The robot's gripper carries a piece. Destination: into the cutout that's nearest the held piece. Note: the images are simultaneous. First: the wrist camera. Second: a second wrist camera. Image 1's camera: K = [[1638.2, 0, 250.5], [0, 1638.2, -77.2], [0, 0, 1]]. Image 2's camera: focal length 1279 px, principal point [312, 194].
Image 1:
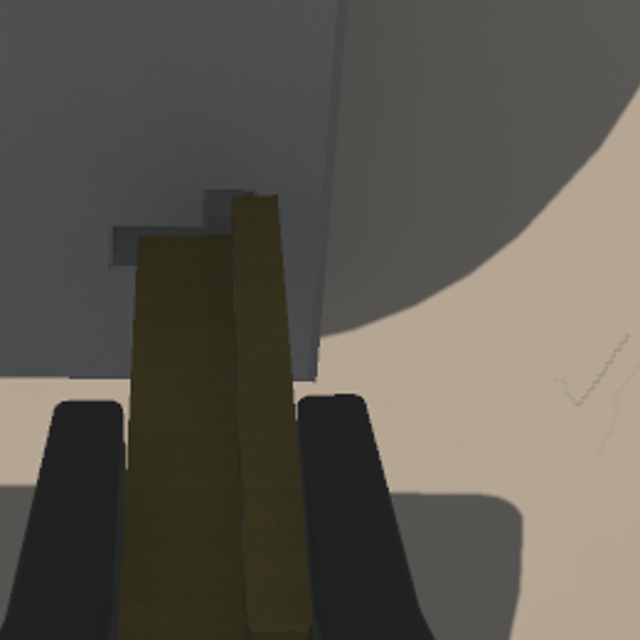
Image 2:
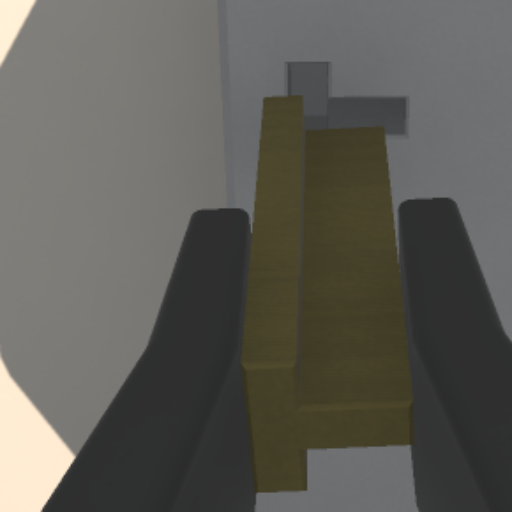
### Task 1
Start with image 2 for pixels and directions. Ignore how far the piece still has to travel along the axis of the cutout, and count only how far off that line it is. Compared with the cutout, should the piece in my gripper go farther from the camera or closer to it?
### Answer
It should go closer to the camera.

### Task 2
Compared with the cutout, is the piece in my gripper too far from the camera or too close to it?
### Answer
It's too far from the camera.

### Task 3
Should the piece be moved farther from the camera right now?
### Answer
No

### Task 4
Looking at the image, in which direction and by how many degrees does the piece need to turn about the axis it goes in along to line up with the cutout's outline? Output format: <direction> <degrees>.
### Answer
clockwise 3

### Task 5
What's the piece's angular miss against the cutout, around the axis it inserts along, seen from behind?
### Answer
3 degrees counterclockwise

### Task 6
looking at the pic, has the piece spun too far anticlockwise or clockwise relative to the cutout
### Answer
anticlockwise

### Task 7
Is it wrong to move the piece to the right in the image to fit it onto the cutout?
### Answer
No

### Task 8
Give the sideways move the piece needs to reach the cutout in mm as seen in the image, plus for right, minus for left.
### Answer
+3 mm
